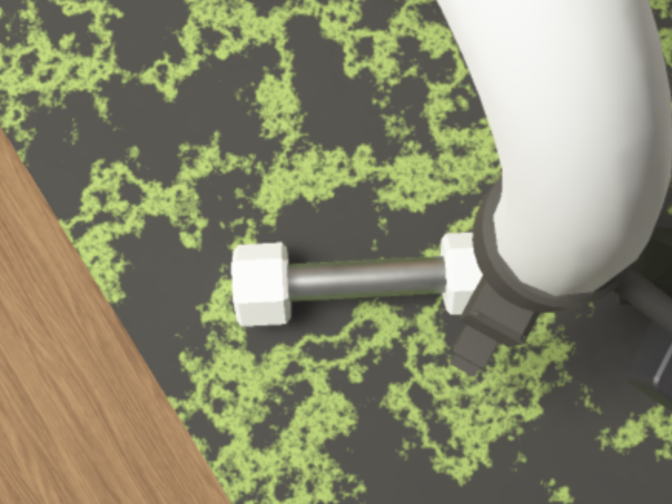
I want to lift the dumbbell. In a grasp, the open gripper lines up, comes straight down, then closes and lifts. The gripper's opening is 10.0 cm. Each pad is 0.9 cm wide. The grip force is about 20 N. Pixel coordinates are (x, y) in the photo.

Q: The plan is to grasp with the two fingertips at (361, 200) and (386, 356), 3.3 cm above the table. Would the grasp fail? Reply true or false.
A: true
